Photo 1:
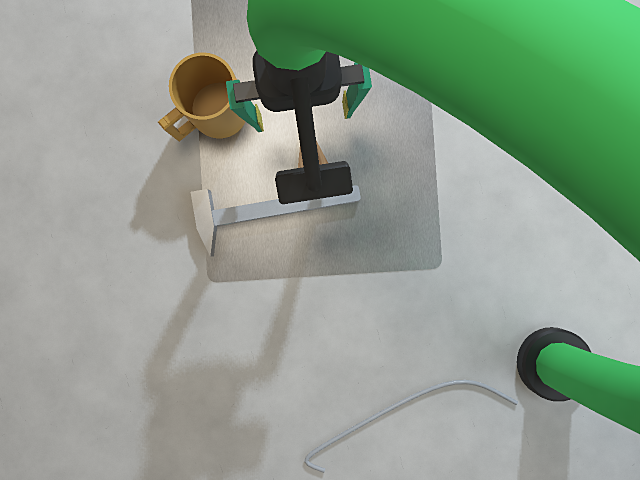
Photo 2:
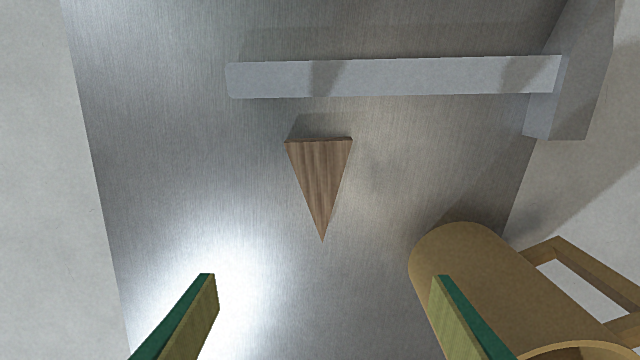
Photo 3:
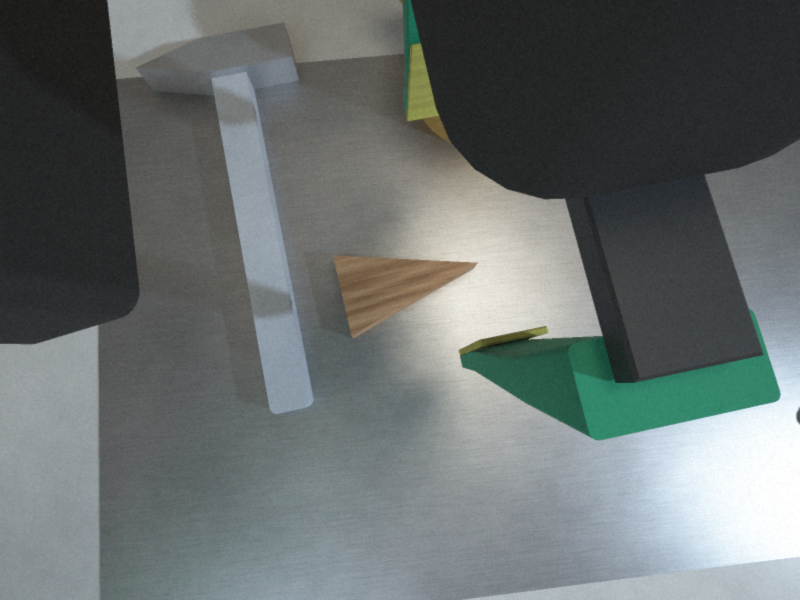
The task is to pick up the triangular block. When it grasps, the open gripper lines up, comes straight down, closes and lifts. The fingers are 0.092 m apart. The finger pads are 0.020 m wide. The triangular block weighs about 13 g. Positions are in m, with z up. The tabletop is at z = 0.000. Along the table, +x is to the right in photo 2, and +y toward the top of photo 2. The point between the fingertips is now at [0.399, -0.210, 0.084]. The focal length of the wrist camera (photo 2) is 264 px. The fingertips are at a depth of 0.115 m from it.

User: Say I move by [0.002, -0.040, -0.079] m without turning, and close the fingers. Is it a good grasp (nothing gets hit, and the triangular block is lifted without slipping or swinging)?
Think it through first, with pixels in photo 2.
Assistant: Open fingertips: [265, 258] and [385, 259]
Their height above the table: 0.006 m
Way in: clear.
Between the pads: nothing. They close 0.009 m to the side of it.
Answer: No.

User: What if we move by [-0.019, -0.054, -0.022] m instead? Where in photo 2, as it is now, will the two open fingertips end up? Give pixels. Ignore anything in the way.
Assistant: [211, 337] and [369, 339]
